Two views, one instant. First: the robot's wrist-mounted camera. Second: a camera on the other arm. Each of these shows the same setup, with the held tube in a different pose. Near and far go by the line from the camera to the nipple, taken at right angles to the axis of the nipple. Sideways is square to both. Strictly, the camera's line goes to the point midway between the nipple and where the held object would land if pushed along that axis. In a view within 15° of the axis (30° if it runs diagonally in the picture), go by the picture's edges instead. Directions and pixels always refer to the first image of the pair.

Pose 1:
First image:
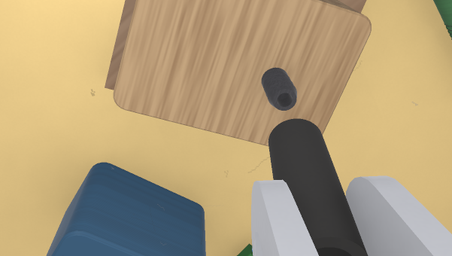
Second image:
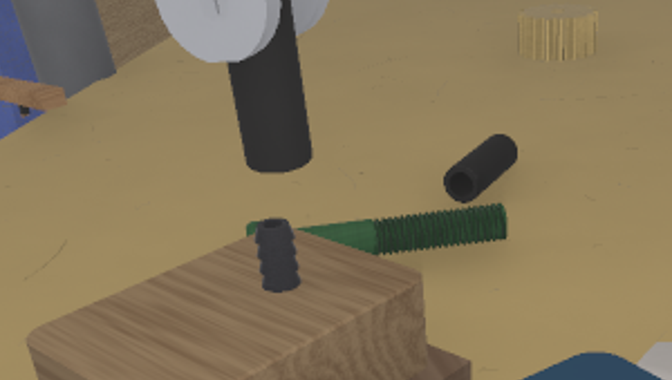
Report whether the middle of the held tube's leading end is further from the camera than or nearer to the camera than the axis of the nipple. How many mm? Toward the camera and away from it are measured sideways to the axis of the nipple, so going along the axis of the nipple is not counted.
further, 3.8 mm
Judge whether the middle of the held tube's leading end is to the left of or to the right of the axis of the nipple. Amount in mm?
left, 2.2 mm
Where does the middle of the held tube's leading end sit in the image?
(295,141)
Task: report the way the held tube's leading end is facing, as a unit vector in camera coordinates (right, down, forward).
[0.05, -0.39, 0.92]
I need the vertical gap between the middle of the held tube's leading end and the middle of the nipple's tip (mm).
15.0 mm

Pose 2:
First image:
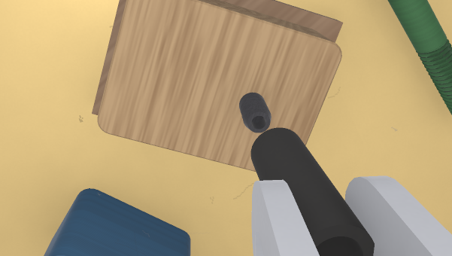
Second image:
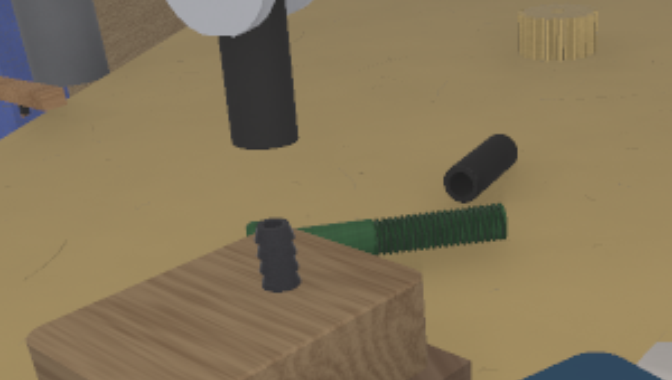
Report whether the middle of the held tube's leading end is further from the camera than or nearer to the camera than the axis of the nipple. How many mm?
further, 0.7 mm
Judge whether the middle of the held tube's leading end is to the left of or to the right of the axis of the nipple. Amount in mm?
right, 1.6 mm
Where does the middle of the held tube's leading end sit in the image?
(276,151)
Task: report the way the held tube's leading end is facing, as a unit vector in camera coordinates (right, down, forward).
[-0.11, -0.28, 0.96]
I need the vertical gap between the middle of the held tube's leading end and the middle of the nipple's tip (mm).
17.8 mm

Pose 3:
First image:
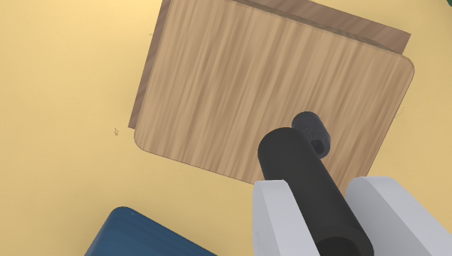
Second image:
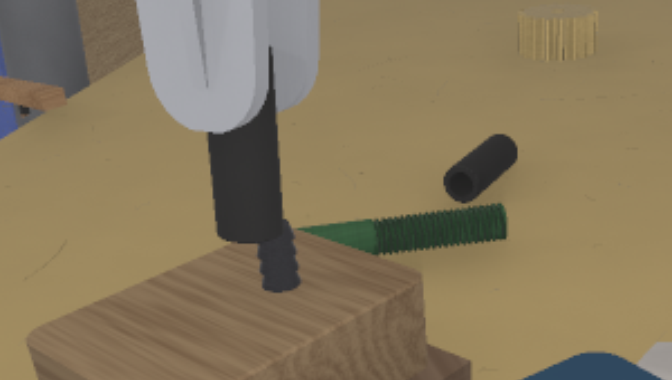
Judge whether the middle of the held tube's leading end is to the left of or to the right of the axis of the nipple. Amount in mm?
left, 8.3 mm
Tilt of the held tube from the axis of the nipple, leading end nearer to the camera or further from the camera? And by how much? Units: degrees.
nearer, 3°
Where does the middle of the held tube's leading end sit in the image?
(283,151)
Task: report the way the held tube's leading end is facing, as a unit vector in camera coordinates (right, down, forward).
[-0.04, -0.28, 0.96]
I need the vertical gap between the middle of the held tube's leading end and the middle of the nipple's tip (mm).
1.7 mm

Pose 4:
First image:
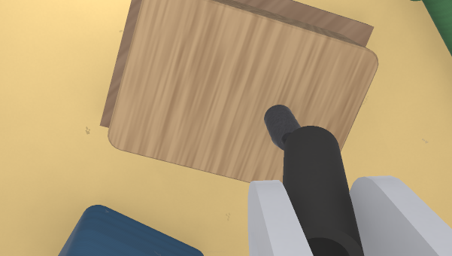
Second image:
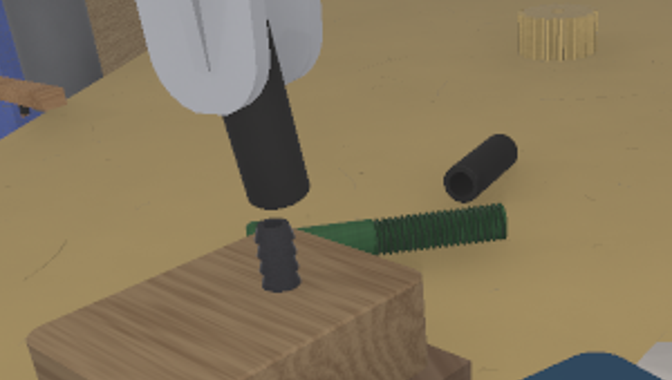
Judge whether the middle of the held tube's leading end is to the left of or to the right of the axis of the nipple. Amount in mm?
right, 3.8 mm
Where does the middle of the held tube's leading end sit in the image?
(311,149)
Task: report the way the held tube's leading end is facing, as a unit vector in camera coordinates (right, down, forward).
[0.20, -0.30, 0.93]
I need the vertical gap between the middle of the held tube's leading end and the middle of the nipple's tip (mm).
5.7 mm
